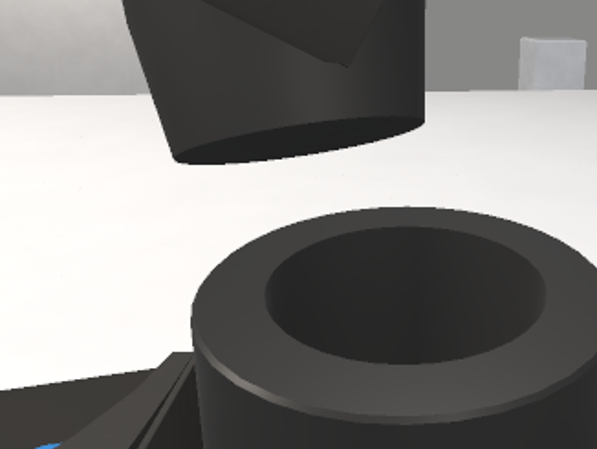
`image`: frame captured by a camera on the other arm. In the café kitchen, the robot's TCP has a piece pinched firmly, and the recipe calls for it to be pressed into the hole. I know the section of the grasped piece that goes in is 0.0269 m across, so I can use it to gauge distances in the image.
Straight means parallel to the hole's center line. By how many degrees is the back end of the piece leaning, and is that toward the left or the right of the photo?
8.1°, toward the left.
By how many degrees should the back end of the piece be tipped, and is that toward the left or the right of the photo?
8.1°, toward the right.
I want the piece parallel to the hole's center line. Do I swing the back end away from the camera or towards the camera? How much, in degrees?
Towards, 23.3°
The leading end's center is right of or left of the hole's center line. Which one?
Left
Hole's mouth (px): (406, 282)
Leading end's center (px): (303, 142)
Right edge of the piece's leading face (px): (424, 123)
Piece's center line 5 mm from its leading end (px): (295, 89)
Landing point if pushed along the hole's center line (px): (309, 280)
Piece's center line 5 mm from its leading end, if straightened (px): (301, 89)
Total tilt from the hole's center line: 24.6°
